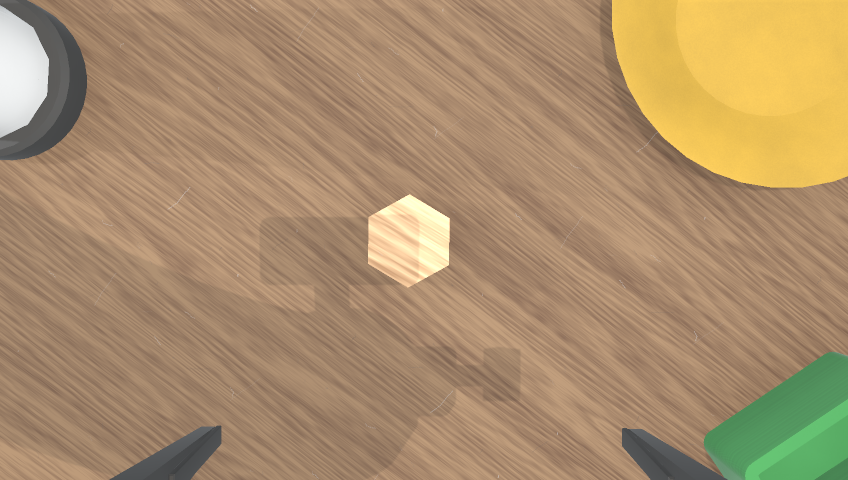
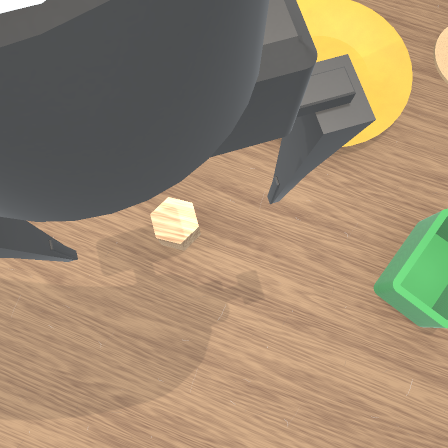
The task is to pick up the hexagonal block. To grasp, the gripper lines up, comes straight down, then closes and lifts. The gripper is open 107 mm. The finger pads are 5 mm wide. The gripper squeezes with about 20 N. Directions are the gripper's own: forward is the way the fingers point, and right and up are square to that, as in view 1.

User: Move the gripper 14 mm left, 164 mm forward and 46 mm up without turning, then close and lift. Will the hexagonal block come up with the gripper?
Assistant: Yes.
